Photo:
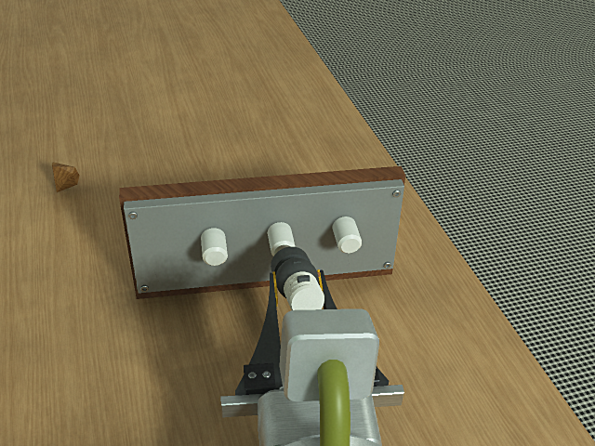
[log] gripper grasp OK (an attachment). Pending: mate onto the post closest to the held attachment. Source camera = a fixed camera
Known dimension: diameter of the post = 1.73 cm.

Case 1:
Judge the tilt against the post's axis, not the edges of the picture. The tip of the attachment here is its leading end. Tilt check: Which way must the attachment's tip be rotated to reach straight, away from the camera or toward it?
The tip must be rotated 15° toward the camera.
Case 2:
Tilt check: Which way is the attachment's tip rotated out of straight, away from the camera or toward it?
The tip is rotated 15° away from the camera.
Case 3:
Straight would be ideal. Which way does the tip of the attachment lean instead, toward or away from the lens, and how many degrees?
Away from the lens, 15°
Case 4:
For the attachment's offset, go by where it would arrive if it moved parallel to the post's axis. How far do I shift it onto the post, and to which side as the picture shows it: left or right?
2 mm to the left
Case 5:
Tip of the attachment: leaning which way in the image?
Left
